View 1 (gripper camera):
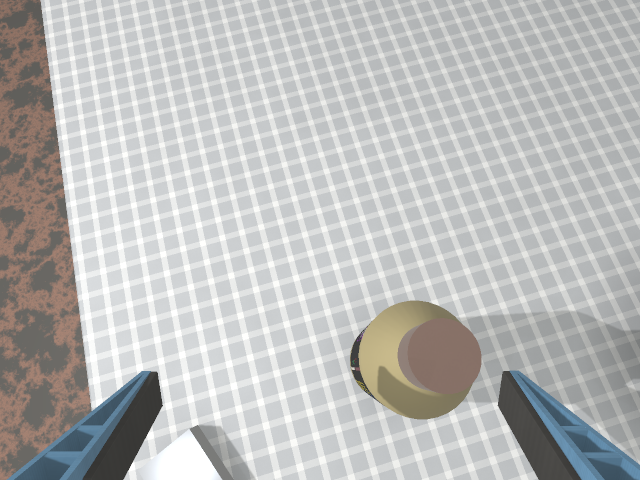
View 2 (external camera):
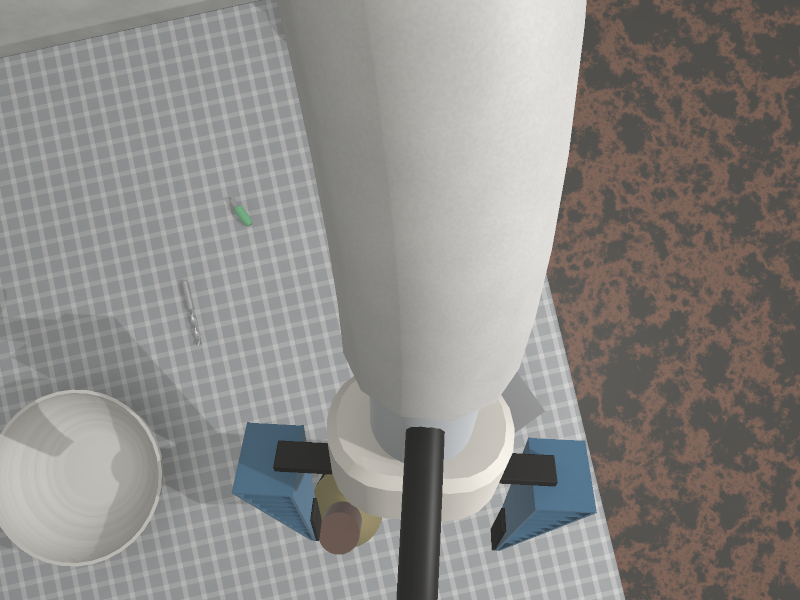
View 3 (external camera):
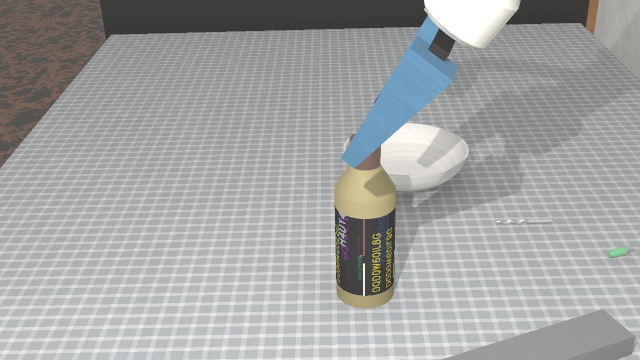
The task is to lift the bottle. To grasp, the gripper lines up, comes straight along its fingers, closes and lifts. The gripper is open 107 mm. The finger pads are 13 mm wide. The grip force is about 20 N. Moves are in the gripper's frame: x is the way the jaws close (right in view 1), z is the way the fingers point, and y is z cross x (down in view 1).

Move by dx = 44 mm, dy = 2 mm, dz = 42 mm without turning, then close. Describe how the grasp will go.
It's held firmly, and lifts cleanly.

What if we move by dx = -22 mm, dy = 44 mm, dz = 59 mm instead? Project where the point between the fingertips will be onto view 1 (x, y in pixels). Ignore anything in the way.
(282, 385)

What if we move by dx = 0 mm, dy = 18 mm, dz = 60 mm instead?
(328, 336)
